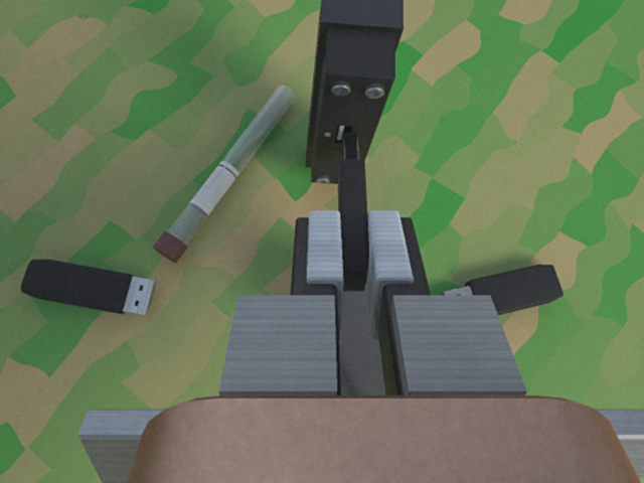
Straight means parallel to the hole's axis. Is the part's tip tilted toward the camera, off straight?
No.
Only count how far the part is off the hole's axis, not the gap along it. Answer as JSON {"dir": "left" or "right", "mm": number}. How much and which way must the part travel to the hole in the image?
{"dir": "left", "mm": 2.3}
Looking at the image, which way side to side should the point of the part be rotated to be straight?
Right
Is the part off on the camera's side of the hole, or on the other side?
the other side
